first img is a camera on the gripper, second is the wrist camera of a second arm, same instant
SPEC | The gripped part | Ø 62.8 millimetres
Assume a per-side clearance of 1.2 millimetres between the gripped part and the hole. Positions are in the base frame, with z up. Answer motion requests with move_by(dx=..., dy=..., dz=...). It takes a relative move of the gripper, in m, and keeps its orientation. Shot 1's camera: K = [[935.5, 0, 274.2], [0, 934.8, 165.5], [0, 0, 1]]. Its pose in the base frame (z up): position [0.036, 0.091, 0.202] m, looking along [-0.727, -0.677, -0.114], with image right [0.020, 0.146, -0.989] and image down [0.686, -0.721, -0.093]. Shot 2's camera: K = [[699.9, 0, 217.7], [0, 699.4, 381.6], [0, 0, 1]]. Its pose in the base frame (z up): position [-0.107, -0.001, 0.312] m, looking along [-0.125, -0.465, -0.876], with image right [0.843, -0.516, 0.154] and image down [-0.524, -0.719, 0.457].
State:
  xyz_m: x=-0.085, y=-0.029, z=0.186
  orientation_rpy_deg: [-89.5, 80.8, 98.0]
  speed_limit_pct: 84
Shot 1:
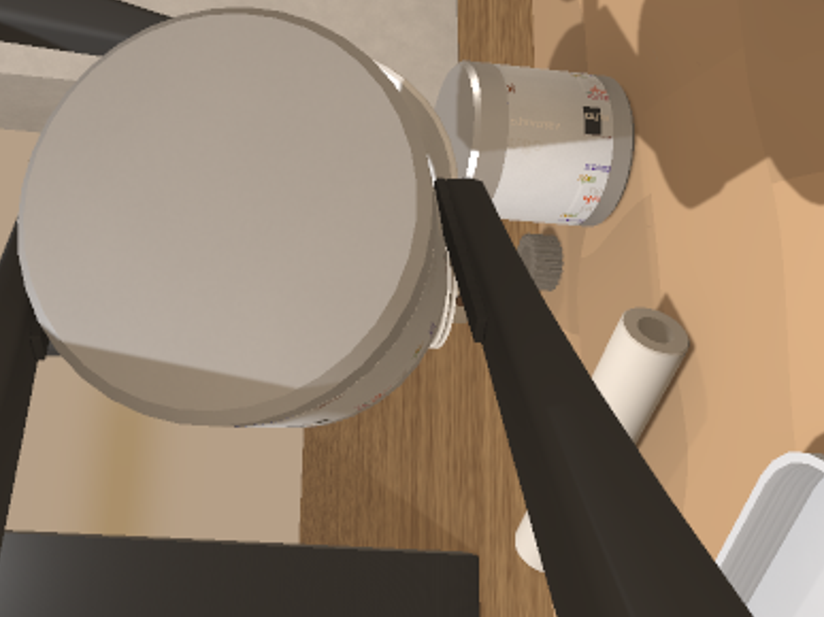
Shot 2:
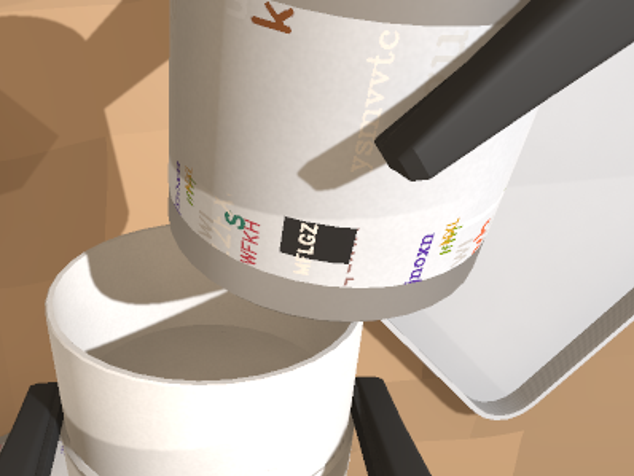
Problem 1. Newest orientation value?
[-89.5, 80.8, 98.0]
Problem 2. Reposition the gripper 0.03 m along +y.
move_by(dx=0.000, dy=0.030, dz=0.000)
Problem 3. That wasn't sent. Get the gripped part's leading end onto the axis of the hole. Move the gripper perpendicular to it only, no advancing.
move_by(dx=-0.021, dy=0.012, dz=-0.002)
